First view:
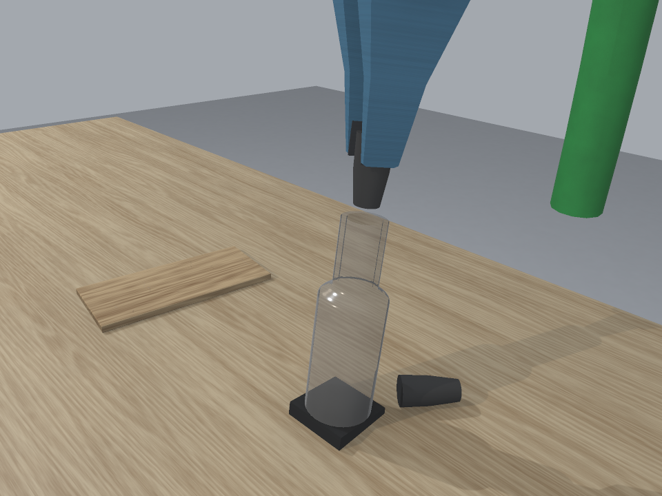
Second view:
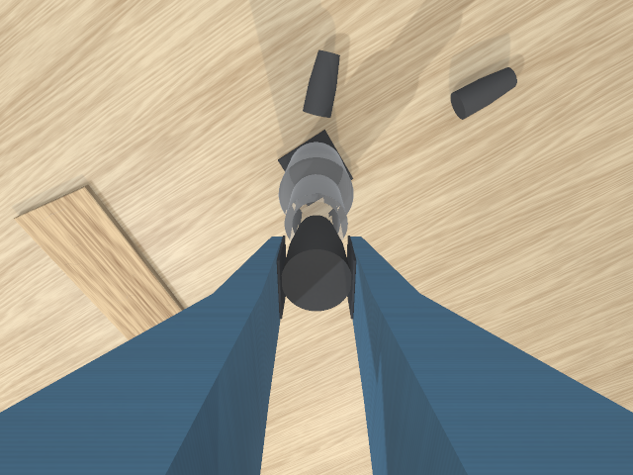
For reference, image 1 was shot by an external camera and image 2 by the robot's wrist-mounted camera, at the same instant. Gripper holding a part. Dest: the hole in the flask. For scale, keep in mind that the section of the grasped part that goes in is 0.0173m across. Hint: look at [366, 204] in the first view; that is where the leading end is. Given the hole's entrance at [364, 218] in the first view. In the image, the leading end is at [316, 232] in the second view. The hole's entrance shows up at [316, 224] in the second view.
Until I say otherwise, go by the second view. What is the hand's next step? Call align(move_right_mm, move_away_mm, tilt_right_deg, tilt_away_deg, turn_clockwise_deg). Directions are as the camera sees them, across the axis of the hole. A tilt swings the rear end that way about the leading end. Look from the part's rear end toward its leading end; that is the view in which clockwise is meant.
align(0.0, -0.2, 0, 0, 0)
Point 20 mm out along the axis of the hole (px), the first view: [370, 179]
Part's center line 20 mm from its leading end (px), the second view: [316, 257]
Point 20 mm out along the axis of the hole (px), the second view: [316, 246]
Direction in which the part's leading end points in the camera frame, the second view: [0.00, -0.38, 0.92]
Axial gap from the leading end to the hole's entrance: 7.2 mm
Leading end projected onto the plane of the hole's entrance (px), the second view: [316, 225]
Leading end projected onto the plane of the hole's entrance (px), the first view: [364, 218]
